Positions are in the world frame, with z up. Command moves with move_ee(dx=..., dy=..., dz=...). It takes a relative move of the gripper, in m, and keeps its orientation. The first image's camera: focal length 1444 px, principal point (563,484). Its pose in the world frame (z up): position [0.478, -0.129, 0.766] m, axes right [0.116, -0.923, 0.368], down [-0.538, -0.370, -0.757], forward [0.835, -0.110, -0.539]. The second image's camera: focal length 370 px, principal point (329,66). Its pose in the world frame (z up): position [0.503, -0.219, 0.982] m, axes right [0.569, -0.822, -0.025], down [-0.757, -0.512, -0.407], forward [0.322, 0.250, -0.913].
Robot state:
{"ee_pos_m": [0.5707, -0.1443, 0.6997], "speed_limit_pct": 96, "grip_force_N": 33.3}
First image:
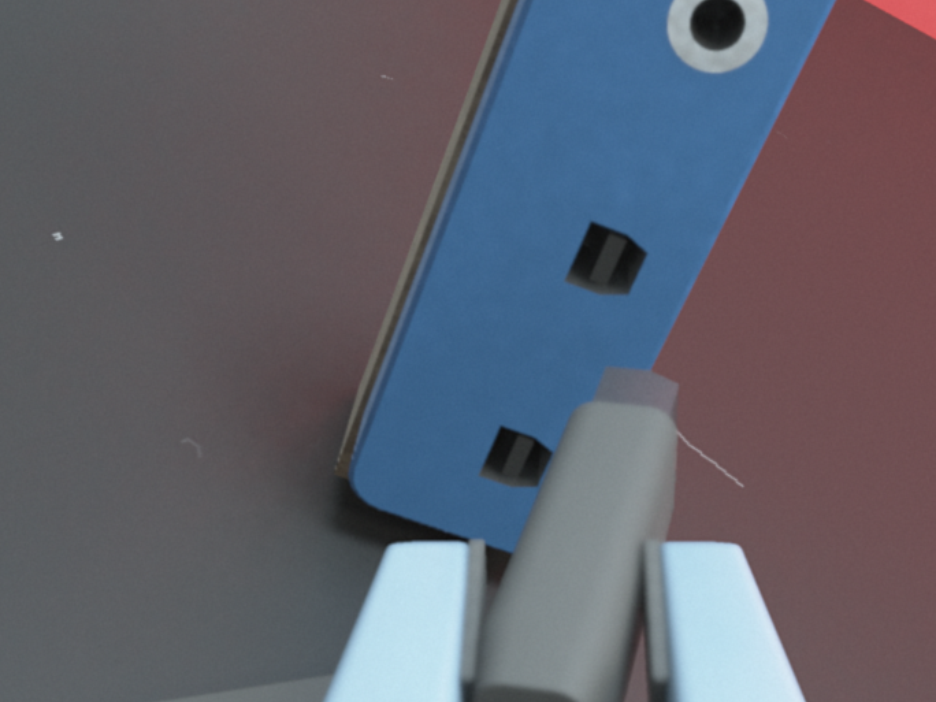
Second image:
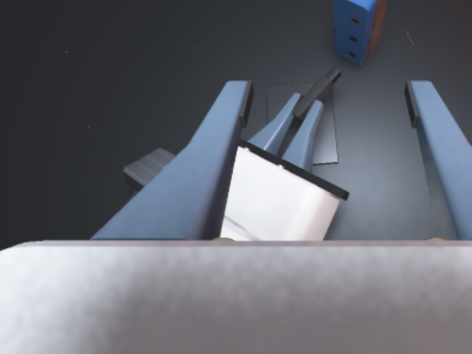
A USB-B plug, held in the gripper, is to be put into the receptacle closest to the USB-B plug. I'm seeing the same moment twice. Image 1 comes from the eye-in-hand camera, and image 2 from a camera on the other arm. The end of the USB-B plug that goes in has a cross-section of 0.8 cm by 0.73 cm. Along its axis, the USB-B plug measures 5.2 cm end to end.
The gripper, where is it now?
[0.5707, -0.1443, 0.6997]
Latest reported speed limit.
96%
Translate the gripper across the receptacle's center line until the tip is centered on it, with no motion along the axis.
move_ee(dx=-0.0003, dy=0.0030, dz=-0.0022)
